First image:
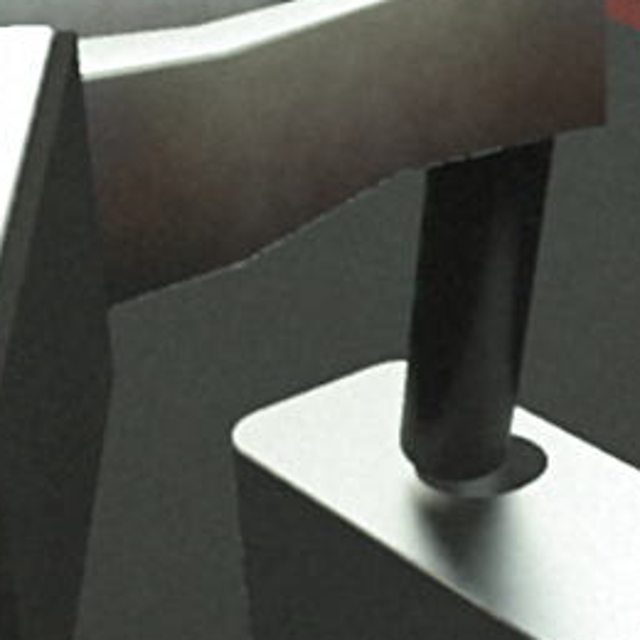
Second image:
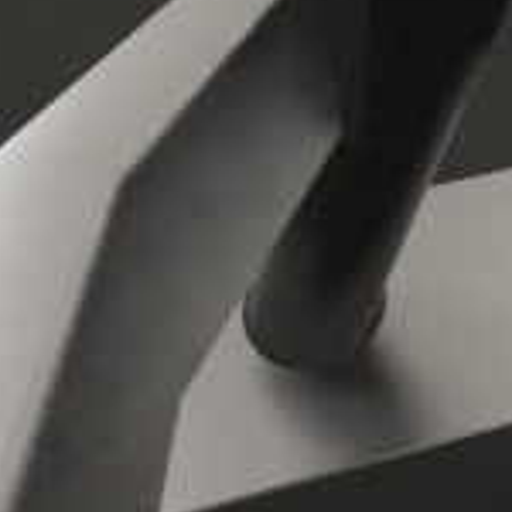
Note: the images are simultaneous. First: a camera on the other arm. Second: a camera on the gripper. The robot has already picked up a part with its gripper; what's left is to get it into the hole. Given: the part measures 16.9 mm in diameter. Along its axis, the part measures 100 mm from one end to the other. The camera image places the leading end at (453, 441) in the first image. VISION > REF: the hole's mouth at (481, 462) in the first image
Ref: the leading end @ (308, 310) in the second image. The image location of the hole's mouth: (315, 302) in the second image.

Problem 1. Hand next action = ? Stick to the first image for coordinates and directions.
Tilt the part's back end 7.3° left and 16.4° to the far side, pivoting on its leading end. Move the part 0.0040 m right and 0.0016 m to the far side. Then push it straight in.
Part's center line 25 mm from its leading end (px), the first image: (469, 318)
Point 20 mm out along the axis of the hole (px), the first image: (475, 345)
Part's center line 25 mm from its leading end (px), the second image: (351, 198)
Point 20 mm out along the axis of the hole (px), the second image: (302, 215)
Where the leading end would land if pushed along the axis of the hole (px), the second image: (311, 330)
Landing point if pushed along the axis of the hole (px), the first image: (455, 469)

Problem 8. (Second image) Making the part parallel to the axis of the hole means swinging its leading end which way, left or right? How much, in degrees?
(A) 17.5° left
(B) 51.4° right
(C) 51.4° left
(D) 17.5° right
D
